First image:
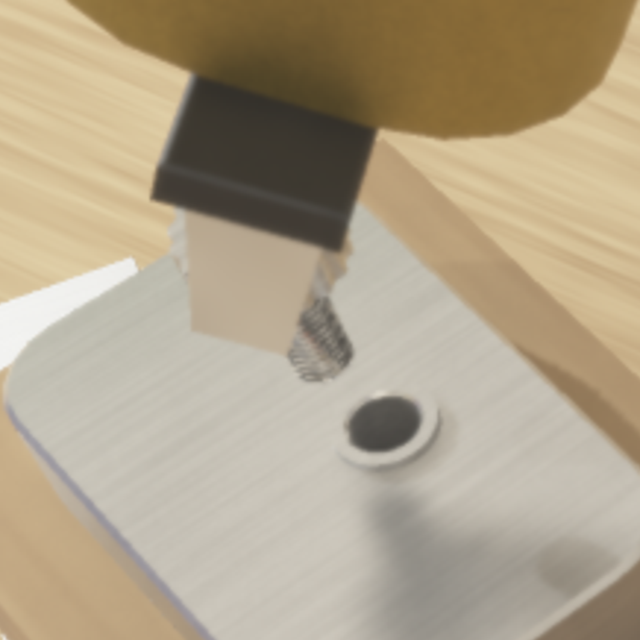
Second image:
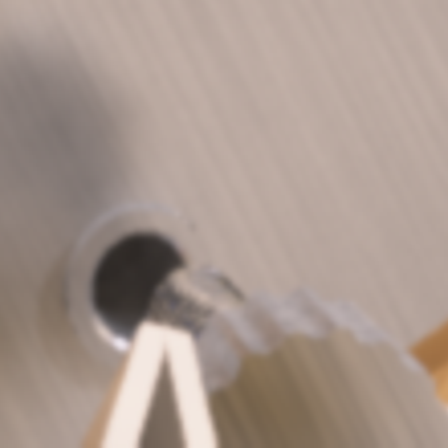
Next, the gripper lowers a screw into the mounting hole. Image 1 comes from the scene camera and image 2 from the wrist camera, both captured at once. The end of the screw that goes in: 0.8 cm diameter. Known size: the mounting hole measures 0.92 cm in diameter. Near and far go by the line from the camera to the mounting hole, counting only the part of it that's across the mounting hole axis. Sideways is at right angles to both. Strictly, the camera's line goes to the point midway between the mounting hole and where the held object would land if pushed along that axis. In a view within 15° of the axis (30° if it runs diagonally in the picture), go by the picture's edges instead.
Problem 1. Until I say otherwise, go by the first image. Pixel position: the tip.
x=323, y=359
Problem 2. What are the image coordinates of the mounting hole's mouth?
x=383, y=421
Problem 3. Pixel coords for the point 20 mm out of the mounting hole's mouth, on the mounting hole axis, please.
x=340, y=326
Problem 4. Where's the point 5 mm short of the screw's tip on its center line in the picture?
x=311, y=336
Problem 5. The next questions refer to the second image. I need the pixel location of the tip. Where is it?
x=194, y=315
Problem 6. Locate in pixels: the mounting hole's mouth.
x=142, y=290
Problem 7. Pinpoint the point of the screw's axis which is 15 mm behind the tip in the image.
x=256, y=399
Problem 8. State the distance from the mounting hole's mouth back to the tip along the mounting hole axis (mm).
14.9
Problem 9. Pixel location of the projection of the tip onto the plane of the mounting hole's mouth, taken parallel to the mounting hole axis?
x=140, y=248
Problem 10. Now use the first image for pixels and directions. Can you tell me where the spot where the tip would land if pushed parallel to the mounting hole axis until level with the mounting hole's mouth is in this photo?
x=355, y=429
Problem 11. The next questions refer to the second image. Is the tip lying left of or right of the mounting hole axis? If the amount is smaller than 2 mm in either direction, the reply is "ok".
ok
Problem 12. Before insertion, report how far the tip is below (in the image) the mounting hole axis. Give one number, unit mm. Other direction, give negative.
-3.5
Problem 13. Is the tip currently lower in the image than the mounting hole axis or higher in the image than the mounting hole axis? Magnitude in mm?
3.5 mm higher
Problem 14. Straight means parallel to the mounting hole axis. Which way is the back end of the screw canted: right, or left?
It's canted left.
